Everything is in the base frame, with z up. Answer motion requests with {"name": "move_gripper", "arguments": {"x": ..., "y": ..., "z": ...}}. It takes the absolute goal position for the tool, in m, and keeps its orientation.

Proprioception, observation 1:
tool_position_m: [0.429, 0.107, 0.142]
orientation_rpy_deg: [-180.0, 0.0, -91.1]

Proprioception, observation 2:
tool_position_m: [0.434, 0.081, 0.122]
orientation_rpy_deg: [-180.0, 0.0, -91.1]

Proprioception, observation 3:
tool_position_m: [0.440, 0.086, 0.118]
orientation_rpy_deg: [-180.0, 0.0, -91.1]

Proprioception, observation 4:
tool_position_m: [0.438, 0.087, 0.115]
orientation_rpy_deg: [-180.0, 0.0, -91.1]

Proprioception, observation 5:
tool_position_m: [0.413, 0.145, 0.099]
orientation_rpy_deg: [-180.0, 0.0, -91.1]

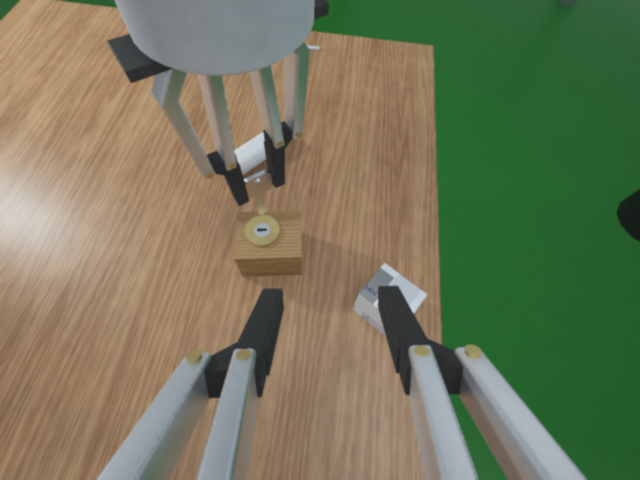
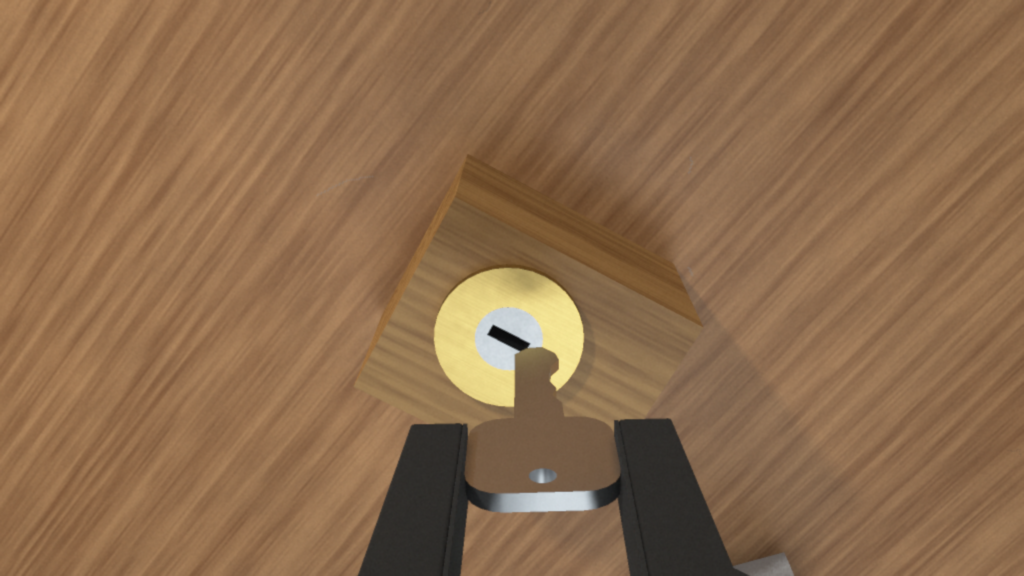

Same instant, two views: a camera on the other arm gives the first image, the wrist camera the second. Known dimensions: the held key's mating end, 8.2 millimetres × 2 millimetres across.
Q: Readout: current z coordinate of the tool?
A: 0.099 m

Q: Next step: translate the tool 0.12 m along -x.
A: {"name": "move_gripper", "arguments": {"x": 0.293, "y": 0.145, "z": 0.099}}
